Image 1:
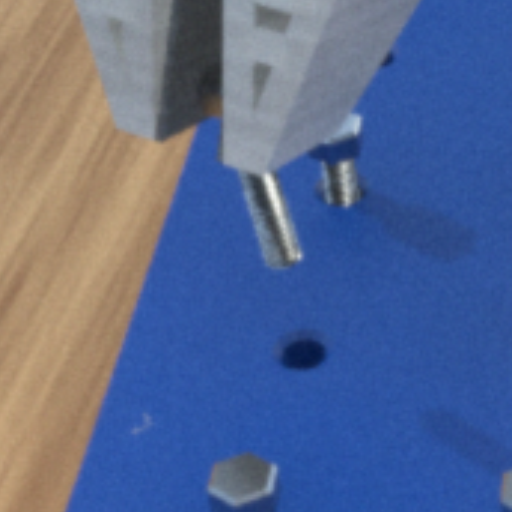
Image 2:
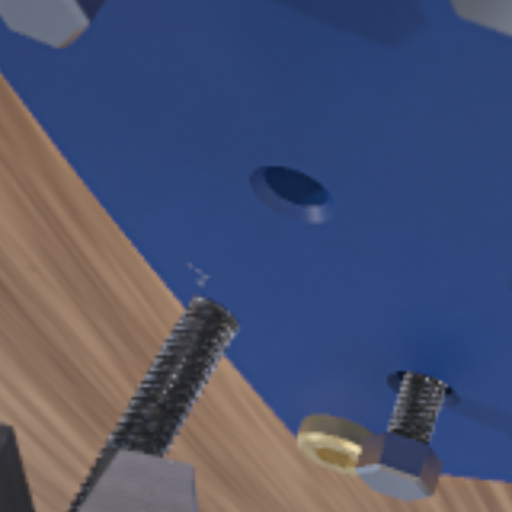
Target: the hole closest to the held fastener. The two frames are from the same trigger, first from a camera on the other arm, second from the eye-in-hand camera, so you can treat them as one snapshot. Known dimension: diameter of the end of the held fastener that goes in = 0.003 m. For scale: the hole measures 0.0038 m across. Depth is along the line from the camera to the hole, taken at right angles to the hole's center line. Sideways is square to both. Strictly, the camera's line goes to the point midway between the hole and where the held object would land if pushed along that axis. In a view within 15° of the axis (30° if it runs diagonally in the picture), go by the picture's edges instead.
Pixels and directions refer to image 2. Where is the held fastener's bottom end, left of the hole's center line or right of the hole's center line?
Left

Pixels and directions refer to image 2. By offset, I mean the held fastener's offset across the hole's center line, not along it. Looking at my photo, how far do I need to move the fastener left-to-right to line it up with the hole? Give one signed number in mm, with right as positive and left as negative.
+1.3 mm

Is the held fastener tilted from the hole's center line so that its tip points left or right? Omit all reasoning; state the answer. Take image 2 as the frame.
Right

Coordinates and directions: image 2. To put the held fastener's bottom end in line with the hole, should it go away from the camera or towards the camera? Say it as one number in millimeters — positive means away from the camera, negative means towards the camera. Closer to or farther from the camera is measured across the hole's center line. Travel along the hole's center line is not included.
0.5
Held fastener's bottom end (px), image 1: [284, 259]
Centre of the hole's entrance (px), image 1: [302, 349]
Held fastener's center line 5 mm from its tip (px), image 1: [268, 208]
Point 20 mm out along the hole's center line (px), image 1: [271, 152]
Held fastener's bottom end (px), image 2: [215, 312]
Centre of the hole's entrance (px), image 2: [292, 195]
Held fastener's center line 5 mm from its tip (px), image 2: [168, 392]
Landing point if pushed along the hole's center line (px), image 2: [273, 180]
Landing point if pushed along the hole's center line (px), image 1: [297, 339]
